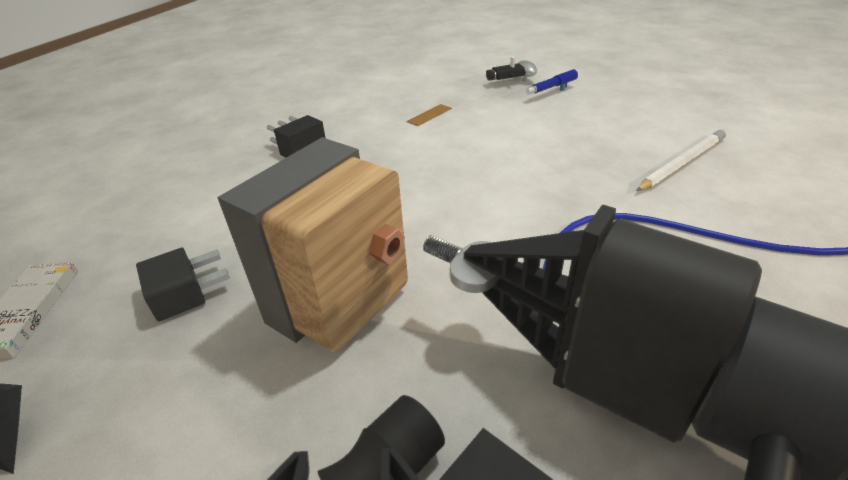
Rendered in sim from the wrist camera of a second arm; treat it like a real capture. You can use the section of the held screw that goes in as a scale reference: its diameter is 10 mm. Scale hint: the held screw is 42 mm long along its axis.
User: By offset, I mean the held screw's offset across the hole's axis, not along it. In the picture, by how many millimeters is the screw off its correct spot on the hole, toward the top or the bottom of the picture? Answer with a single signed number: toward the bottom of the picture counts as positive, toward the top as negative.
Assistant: -8.9 mm
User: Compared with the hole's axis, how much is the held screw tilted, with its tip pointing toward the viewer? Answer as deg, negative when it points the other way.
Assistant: 1
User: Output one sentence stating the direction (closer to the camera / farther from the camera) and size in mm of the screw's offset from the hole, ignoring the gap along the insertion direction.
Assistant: The screw is 9.4 mm farther from the camera.
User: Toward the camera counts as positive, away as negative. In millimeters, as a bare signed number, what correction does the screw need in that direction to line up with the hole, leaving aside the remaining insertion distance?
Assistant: 9.4
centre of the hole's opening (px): [393, 247]
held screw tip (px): [427, 243]
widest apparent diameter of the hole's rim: 21 px
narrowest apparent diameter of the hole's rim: 11 px
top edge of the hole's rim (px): [397, 237]
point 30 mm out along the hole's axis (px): [442, 268]
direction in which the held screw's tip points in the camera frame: [-0.82, -0.36, 0.45]
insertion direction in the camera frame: [-0.82, -0.33, 0.47]
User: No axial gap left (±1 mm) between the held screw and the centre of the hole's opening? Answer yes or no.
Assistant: no
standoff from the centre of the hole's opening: 12.5 mm
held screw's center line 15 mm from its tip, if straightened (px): [452, 253]
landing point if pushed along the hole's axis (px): [408, 235]
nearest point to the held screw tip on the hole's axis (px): [413, 255]
